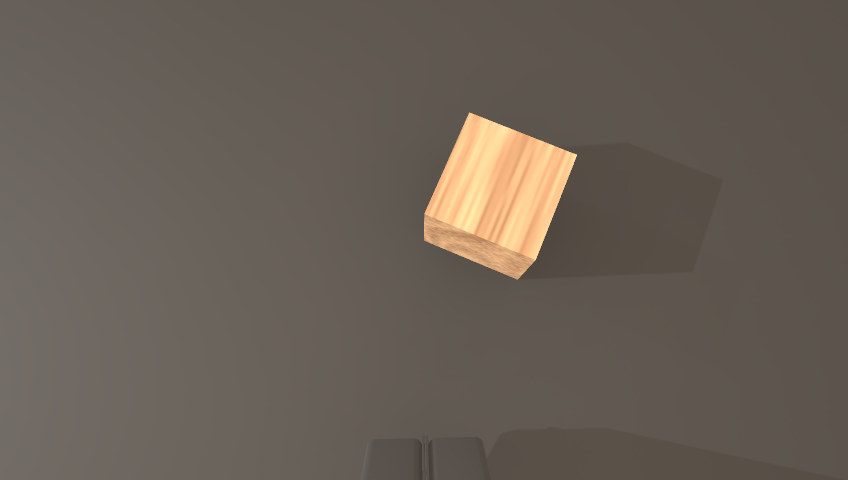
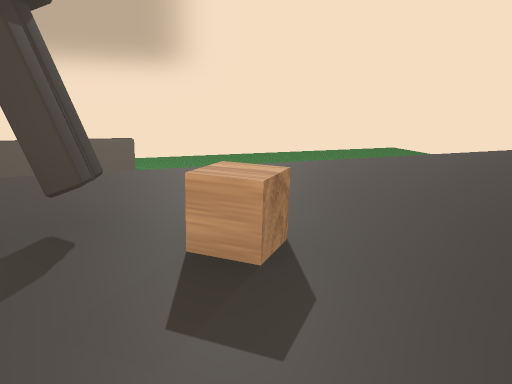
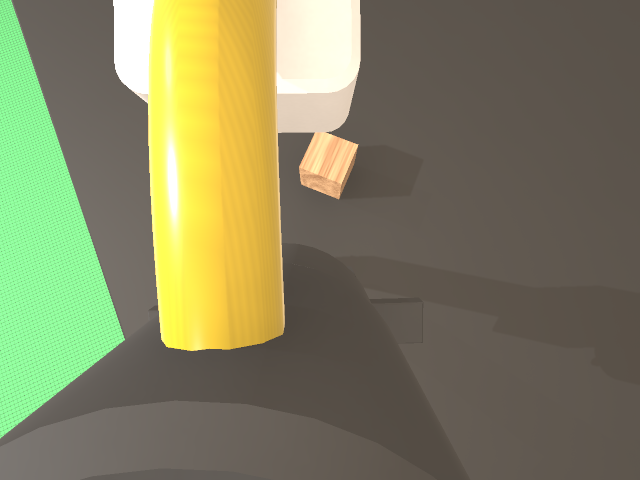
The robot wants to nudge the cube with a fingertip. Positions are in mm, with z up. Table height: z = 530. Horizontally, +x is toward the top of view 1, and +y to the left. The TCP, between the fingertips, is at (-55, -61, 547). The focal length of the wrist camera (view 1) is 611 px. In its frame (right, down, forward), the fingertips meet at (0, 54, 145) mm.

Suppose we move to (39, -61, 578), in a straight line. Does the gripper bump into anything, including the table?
No.
